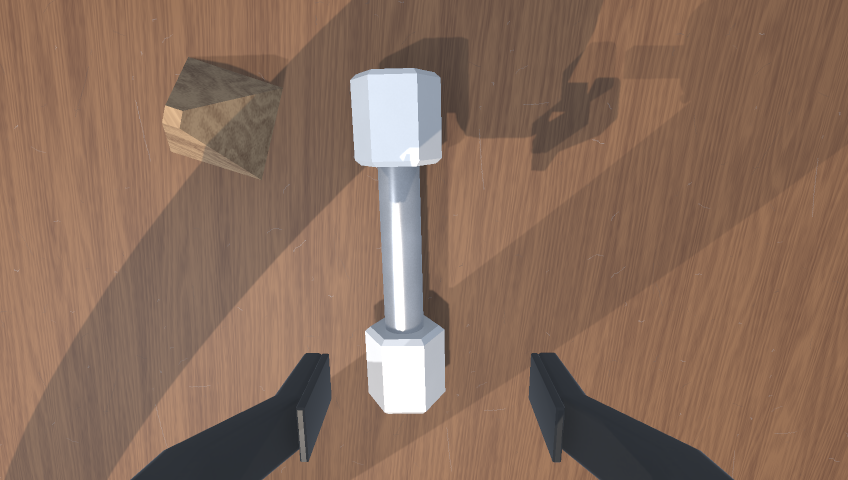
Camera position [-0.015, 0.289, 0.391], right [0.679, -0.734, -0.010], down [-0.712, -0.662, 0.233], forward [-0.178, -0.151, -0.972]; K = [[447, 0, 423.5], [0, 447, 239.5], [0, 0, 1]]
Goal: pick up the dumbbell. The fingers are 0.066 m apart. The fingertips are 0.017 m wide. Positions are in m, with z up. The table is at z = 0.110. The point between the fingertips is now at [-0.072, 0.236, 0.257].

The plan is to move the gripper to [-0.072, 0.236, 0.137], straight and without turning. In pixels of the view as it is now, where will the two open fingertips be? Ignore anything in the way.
[373, 268] and [484, 268]

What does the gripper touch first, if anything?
Nothing
